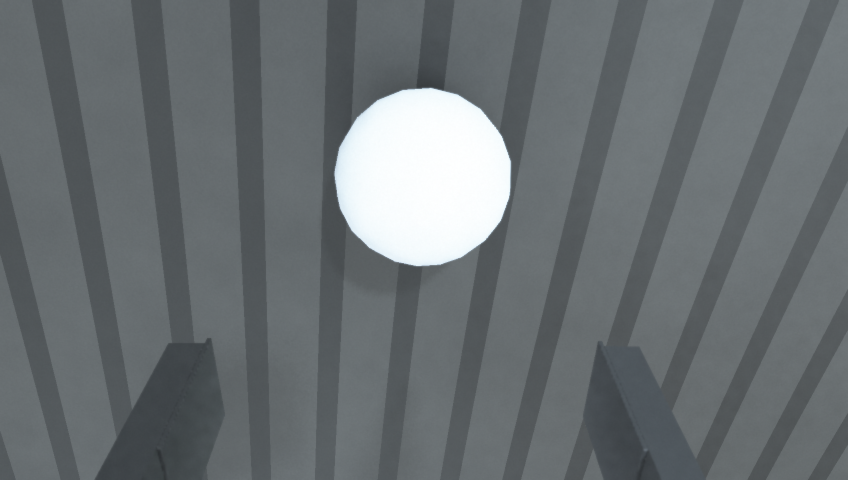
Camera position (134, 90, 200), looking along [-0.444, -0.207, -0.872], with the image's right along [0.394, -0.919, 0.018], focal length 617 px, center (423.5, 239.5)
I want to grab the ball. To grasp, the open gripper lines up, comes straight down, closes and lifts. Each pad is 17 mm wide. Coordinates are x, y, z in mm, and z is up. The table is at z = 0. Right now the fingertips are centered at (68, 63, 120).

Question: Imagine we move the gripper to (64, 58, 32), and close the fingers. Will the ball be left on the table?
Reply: No.

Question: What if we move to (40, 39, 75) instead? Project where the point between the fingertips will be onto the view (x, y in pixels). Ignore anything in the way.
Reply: (452, 361)

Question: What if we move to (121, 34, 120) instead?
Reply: (741, 172)
